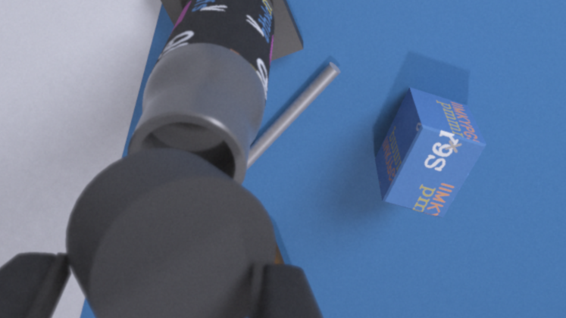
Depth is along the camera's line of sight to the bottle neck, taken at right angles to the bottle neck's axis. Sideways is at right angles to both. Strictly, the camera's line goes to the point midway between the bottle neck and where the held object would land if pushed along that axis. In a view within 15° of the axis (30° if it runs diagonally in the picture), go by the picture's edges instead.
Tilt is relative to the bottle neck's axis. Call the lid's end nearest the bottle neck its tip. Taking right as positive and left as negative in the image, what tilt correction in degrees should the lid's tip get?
25.1°
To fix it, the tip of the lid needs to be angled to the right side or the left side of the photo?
It needs to be angled to the right side.
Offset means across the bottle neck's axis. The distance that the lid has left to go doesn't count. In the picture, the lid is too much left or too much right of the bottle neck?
Too much left
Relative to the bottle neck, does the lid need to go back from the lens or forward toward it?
Forward toward the lens, 1.3 mm.
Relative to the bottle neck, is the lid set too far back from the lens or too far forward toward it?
Too far back from the lens, 1.3 mm.
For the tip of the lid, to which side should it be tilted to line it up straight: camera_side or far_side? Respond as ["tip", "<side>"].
["tip", "camera_side"]
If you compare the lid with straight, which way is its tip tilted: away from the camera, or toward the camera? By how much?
Away from the camera, 24.8 degrees
